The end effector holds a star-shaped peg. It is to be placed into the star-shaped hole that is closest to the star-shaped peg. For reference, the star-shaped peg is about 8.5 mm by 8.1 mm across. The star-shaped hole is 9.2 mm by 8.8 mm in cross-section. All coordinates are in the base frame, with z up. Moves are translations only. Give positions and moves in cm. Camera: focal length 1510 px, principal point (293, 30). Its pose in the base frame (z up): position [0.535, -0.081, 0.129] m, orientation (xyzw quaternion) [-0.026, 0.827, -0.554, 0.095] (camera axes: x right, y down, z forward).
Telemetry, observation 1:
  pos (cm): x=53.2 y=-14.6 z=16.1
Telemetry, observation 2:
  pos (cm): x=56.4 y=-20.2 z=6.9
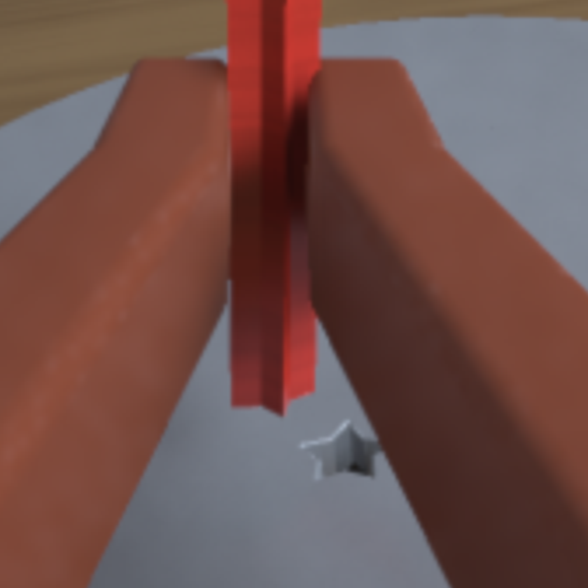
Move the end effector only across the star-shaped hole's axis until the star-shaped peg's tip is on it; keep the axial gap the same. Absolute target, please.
x=55.8 y=-20.5 z=6.9
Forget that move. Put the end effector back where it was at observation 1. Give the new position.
x=53.2 y=-14.6 z=16.1
